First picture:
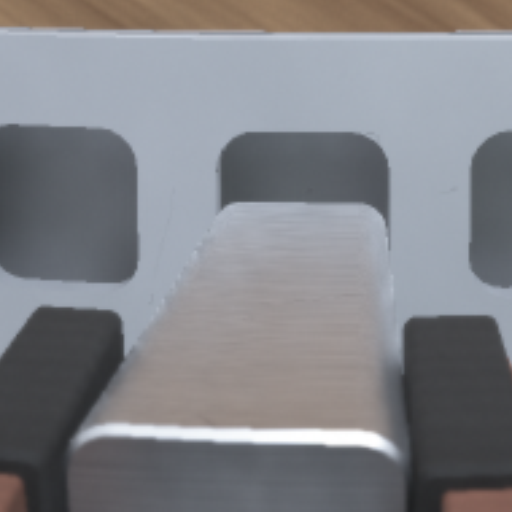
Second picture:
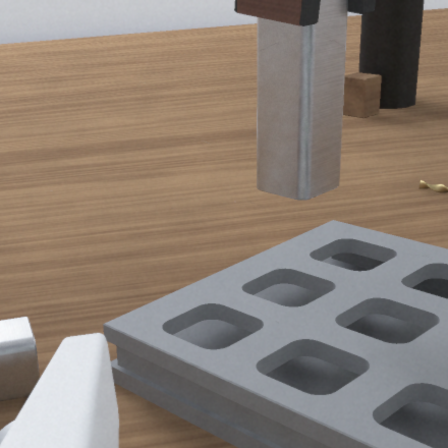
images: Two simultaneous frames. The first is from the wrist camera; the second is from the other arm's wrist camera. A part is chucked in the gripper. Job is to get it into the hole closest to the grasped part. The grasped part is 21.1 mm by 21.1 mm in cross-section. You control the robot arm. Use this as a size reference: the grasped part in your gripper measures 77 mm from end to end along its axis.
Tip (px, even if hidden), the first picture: [300, 284]
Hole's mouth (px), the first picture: [302, 216]
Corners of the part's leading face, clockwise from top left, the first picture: [217, 204], [382, 206], [382, 361], [220, 359]
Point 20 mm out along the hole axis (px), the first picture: [295, 244]
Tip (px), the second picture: [297, 187]
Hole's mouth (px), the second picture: [288, 286]
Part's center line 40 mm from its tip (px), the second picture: [301, 62]
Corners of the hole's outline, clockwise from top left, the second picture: [234, 288], [282, 265], [343, 284], [295, 310]
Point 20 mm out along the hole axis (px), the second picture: [289, 232]
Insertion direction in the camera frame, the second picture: [0.05, 0.91, 0.42]
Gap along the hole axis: 35.7 mm
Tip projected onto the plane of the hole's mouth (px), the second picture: [295, 286]
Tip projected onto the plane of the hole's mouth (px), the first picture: [312, 227]
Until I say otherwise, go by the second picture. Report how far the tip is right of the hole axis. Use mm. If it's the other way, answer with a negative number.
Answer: 2.3
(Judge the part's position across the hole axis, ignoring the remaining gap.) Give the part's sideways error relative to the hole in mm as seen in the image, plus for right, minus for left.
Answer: +2.3 mm
